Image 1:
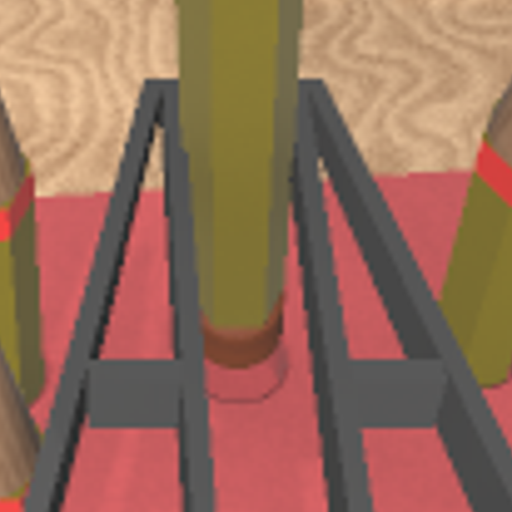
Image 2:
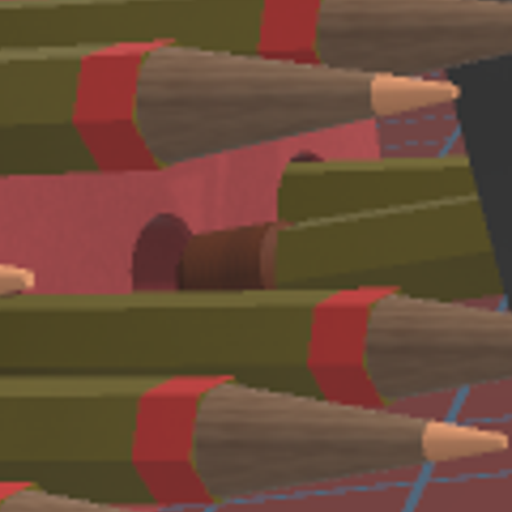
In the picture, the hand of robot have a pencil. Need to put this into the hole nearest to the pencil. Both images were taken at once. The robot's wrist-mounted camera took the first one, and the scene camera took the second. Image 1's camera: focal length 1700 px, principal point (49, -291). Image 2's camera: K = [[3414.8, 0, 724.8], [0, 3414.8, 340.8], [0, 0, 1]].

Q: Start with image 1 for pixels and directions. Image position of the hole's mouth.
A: (236, 352)
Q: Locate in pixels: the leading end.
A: (235, 326)
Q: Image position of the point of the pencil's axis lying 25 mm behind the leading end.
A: (236, 207)
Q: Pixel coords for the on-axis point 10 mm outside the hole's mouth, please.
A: (242, 298)
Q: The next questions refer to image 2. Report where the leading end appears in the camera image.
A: (199, 287)
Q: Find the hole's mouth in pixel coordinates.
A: (167, 275)
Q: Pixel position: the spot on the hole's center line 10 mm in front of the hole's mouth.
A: (274, 273)
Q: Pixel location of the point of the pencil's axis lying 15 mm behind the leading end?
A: (363, 262)
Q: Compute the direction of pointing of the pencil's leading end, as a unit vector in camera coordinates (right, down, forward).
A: [-0.91, 0.12, 0.39]
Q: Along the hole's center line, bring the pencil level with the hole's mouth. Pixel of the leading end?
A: (170, 288)
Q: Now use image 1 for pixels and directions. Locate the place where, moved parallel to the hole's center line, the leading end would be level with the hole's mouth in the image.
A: (233, 341)
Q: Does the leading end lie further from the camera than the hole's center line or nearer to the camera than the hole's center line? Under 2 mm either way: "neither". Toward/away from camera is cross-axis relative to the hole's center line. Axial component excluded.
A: neither
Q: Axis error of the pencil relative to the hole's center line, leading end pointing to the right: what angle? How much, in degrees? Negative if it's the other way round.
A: 2
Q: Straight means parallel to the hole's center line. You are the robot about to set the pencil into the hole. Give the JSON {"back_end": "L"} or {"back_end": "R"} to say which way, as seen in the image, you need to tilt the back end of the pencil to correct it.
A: {"back_end": "R"}
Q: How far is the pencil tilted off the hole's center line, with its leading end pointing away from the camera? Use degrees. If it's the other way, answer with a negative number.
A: 6
